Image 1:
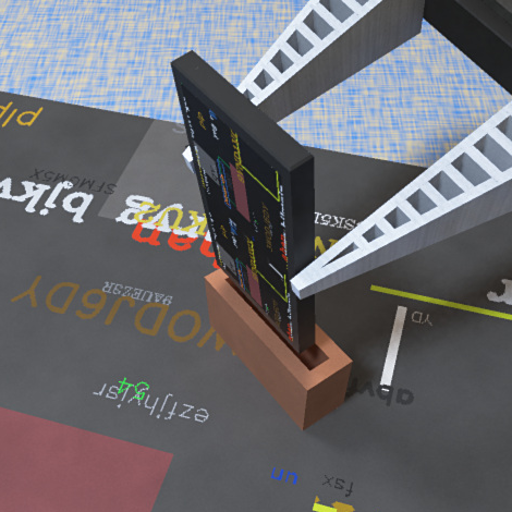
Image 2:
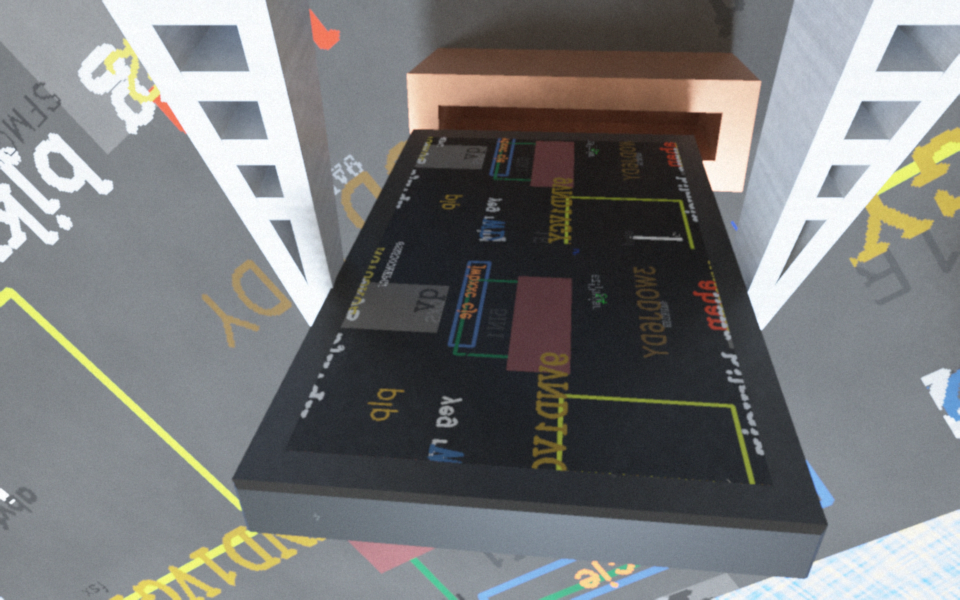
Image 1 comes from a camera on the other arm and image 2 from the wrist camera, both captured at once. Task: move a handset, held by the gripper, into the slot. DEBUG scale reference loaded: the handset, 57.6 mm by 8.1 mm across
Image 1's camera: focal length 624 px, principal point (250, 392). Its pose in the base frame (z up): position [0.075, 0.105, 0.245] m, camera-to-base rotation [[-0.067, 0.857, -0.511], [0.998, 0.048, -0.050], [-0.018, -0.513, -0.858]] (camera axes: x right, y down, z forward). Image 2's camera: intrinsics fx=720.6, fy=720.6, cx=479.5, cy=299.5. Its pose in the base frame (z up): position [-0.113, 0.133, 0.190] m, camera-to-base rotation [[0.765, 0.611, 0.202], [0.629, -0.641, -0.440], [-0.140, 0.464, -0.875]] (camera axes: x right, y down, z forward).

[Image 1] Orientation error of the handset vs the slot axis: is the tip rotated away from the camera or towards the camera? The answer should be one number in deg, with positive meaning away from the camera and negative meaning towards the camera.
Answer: 5.0
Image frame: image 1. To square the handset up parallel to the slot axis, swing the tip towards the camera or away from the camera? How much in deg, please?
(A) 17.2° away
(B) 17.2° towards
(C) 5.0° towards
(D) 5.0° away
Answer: C
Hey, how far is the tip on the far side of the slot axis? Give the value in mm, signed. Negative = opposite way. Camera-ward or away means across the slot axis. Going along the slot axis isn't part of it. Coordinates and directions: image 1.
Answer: 2.8
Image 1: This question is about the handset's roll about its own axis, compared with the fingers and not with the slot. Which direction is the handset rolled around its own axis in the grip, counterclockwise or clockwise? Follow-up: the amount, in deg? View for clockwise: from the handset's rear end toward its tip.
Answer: 1.2° counterclockwise
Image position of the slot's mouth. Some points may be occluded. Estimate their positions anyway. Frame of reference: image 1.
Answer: (275, 317)
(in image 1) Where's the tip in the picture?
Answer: (264, 302)
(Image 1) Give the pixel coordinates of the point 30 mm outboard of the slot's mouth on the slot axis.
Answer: (276, 268)
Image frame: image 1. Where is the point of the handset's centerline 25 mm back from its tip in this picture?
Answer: (259, 266)
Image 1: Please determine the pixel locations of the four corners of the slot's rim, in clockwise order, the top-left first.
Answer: (224, 279), (243, 268), (329, 358), (309, 371)
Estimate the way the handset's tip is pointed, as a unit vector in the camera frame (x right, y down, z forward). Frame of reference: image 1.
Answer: [0.09, 0.43, 0.90]
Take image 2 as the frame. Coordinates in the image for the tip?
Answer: (550, 149)
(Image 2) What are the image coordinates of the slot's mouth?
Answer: (575, 132)
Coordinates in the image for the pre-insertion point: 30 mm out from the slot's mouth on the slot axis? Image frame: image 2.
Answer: (571, 176)
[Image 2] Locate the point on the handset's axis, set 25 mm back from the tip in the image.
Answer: (545, 202)
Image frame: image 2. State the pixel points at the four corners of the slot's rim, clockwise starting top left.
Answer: (437, 105), (722, 112), (715, 161), (439, 151)
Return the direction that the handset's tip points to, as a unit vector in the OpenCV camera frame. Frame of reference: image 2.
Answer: [0.11, -0.56, 0.82]
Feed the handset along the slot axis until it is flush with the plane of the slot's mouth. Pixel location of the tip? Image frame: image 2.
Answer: (551, 141)
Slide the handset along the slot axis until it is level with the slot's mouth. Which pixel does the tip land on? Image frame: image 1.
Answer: (264, 311)
